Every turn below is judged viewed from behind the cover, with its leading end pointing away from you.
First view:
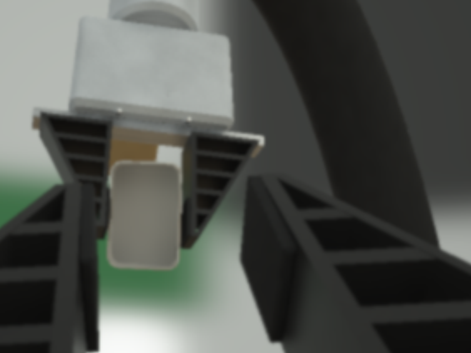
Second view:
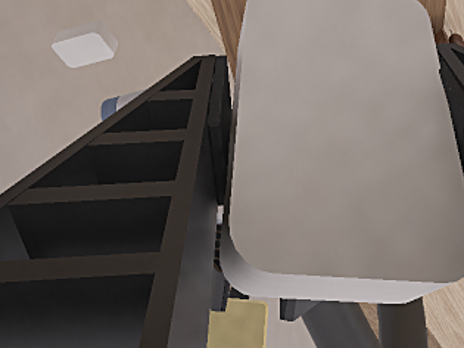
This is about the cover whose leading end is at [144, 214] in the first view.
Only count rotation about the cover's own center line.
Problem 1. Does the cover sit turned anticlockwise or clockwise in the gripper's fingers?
clockwise
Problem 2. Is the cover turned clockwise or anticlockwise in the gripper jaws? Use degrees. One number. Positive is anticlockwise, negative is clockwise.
-4
